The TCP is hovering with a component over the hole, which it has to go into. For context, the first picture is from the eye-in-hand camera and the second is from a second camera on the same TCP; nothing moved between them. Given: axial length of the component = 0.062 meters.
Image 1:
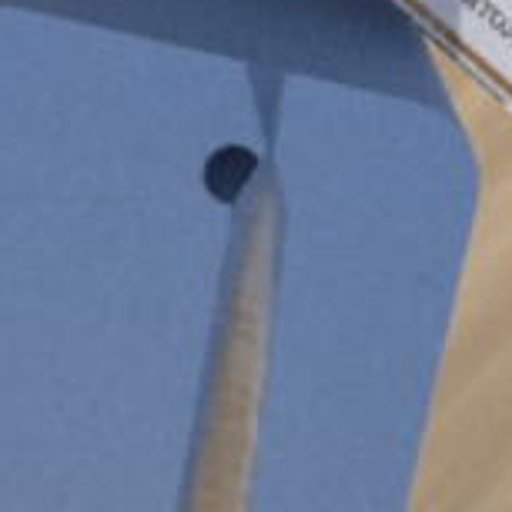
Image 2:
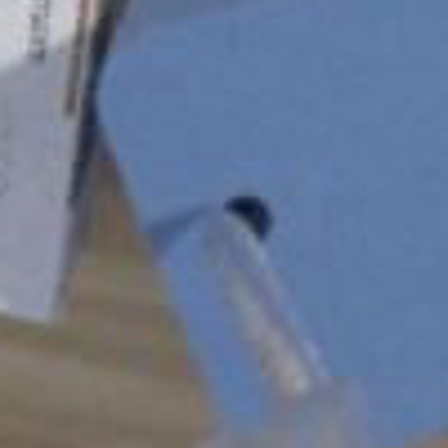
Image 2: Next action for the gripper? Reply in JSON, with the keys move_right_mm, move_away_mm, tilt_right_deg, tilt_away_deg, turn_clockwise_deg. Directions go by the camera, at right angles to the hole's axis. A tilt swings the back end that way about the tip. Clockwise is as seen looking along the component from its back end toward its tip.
{"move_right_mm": 3.4, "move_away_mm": 1.0, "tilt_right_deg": -17, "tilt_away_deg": 0, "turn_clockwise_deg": 0}

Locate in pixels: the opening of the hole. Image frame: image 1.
[233, 174]

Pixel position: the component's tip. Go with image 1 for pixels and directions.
[270, 153]

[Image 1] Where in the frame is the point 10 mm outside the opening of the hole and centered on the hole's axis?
[241, 246]

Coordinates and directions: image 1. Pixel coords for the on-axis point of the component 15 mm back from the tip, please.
[246, 303]

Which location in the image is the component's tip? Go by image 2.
[210, 205]

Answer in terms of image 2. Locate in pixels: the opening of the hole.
[245, 220]

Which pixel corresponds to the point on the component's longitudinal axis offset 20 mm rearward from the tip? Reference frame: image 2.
[262, 310]

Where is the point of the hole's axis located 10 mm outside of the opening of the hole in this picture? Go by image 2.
[238, 267]

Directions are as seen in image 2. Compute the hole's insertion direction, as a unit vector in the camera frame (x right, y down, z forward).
[-0.01, -0.43, 0.90]

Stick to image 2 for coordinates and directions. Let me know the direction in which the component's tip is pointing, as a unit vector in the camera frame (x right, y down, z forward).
[-0.30, -0.46, 0.84]

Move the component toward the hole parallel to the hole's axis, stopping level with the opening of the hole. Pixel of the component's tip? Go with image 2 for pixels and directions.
[210, 204]

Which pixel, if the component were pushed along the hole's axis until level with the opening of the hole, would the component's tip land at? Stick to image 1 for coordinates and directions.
[270, 151]
